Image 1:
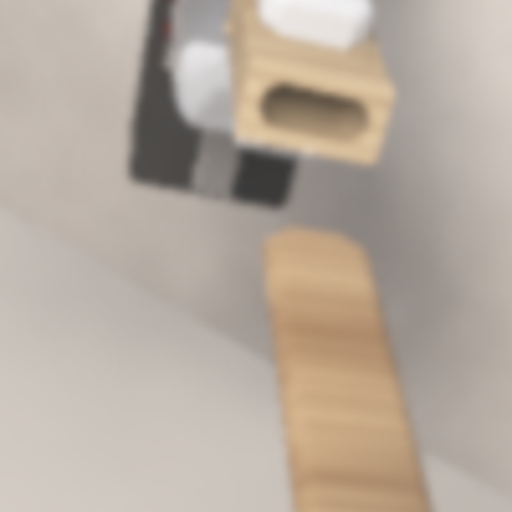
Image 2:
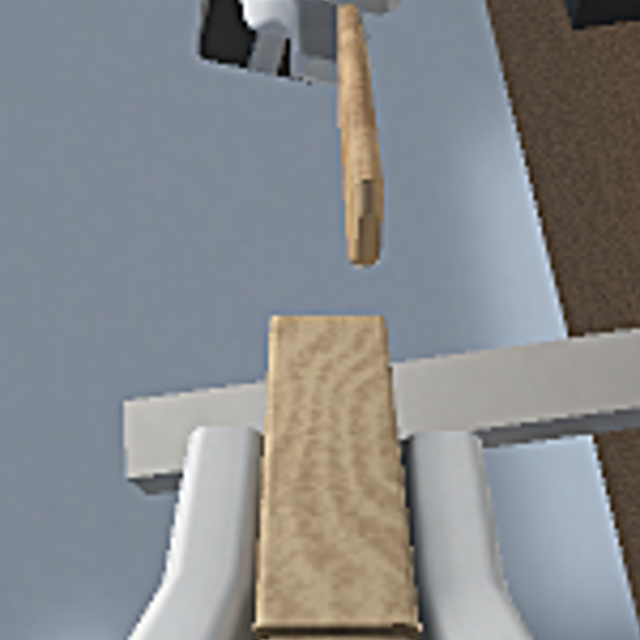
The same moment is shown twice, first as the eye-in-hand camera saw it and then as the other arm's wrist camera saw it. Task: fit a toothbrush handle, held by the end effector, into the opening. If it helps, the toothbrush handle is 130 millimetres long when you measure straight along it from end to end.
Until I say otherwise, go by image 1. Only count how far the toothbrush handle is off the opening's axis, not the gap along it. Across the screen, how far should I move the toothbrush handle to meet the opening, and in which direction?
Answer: 3.6 mm to the right

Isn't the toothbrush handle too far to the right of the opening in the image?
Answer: No

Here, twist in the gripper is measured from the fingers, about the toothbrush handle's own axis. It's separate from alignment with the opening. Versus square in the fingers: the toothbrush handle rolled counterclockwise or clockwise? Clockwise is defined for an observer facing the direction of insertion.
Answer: Clockwise

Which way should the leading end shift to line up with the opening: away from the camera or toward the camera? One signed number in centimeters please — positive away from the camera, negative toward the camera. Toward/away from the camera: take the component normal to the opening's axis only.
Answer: -0.44
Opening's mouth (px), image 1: x=315, y=113
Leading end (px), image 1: x=313, y=240
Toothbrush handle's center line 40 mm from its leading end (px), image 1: x=349, y=432
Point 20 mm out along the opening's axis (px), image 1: x=328, y=176
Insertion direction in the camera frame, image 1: [-0.15, -0.62, 0.77]
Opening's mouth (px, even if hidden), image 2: x=328, y=394
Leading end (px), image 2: x=367, y=240
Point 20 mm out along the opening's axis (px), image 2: x=325, y=285
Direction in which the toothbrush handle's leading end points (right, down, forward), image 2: [-0.01, 0.55, -0.84]
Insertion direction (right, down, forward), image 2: [-0.01, 0.55, -0.83]
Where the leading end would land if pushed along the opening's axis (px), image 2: x=380, y=383
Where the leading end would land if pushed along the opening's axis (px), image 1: x=296, y=147

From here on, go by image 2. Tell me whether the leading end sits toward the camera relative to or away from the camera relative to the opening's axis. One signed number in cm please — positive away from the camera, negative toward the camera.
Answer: -0.11

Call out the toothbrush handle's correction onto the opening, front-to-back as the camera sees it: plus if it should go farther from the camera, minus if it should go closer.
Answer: +1.1 mm
